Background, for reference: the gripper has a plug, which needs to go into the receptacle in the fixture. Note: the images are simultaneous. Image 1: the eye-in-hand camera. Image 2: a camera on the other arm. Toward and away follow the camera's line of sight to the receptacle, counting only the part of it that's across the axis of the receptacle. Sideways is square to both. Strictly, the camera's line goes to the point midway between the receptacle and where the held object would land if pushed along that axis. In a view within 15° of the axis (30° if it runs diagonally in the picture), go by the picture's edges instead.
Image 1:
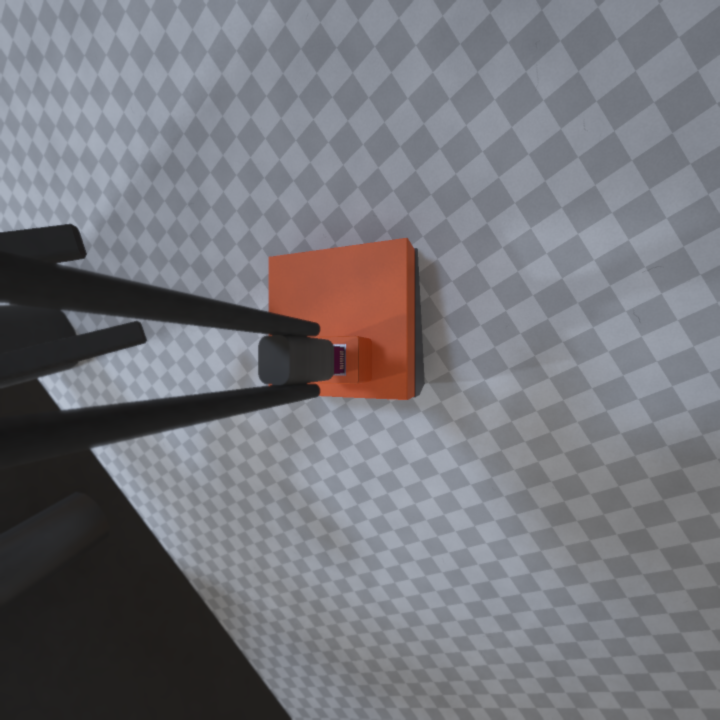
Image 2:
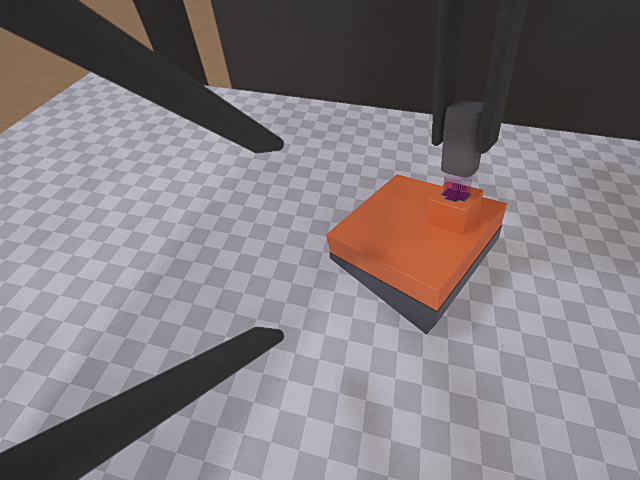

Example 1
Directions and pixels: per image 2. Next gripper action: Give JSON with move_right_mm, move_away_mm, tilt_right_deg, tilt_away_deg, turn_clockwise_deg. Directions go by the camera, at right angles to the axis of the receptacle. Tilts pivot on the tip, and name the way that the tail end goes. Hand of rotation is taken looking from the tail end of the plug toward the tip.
{"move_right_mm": 0.0, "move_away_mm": 0.0, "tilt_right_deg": 0, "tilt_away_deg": 0, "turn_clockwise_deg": 0}
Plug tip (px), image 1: [337, 360]
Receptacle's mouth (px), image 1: [337, 360]
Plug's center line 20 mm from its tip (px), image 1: [314, 360]
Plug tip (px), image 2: [456, 194]
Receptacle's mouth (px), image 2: [456, 194]
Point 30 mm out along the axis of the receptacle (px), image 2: [462, 141]
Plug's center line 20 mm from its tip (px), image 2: [460, 160]
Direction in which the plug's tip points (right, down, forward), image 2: [0.21, 0.72, 0.66]
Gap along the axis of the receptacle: 0.2 mm
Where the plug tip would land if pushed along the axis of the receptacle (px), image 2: [456, 194]
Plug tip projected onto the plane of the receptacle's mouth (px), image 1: [337, 360]
